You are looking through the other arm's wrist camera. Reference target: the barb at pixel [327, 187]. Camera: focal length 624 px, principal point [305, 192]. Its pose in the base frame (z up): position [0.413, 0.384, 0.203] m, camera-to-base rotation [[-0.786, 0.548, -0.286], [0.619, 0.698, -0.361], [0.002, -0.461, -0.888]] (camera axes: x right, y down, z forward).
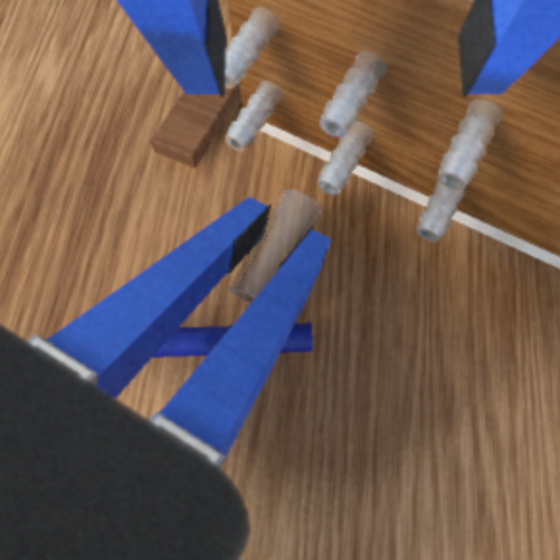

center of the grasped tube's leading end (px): [302, 201]
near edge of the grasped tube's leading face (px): [306, 194]
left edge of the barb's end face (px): [317, 181]
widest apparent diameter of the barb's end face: 23 px
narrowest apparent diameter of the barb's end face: 10 px
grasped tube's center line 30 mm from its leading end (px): [258, 282]
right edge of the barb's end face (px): [337, 193]
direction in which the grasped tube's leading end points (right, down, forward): [0.44, -0.81, 0.39]
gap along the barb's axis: 3.3 mm
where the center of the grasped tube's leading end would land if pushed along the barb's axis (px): [307, 193]
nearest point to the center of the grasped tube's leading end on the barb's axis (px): [322, 196]
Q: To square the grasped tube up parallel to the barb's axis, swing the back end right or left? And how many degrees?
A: left, 3°
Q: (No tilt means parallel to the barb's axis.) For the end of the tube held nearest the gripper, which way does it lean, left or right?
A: right
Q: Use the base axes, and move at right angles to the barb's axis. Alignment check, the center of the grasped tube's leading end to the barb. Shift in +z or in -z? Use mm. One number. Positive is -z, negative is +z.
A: -10.1
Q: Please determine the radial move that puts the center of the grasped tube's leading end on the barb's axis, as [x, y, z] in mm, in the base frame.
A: [-2.8, 6.4, 10.1]
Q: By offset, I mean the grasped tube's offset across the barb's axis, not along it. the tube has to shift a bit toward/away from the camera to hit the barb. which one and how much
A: toward, 11.4 mm
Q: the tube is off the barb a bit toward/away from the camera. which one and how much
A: away, 11.4 mm
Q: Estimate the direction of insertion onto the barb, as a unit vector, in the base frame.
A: [-0.92, -0.40, 0.00]
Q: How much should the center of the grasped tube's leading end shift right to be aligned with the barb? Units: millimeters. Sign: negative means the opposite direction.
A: 4.6
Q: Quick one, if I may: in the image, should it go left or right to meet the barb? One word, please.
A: right
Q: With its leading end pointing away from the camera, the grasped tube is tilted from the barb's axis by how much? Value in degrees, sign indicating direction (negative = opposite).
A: -1
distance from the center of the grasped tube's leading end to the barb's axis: 12.3 mm
